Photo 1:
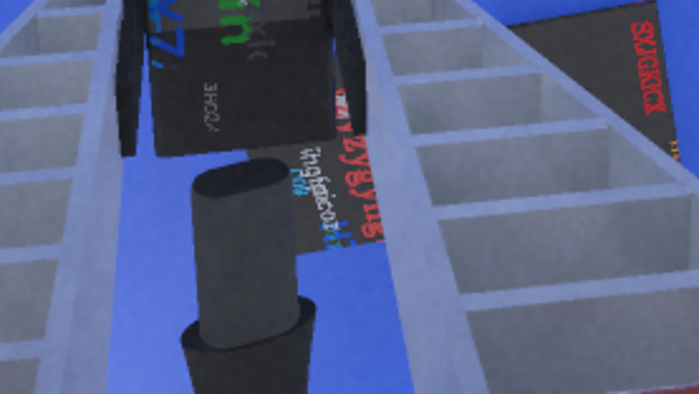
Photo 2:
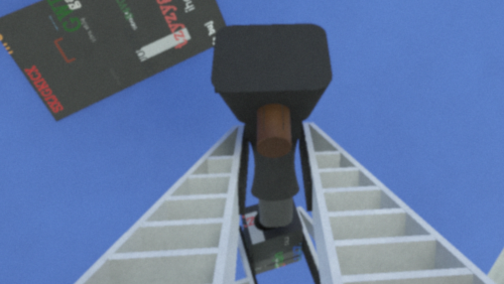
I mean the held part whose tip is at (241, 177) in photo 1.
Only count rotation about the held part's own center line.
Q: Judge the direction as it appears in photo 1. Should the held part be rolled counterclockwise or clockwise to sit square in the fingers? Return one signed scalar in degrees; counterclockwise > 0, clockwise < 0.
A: 0
